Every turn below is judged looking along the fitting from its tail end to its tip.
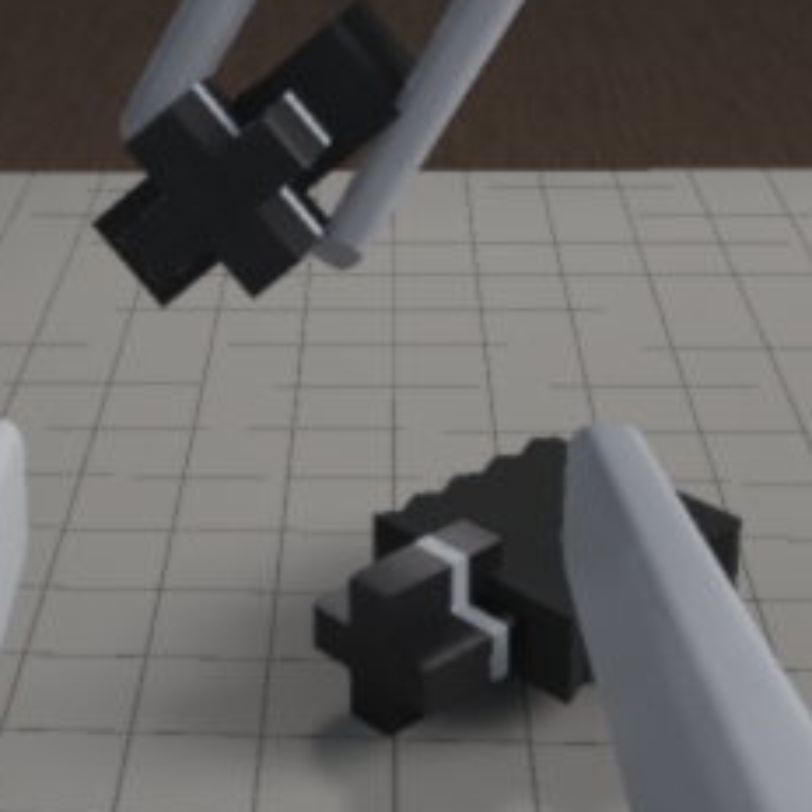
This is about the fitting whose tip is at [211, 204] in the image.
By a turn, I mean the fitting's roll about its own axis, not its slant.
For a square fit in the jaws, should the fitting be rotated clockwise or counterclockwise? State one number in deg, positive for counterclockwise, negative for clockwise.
-21
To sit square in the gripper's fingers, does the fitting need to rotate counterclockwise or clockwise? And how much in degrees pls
clockwise, 21 deg
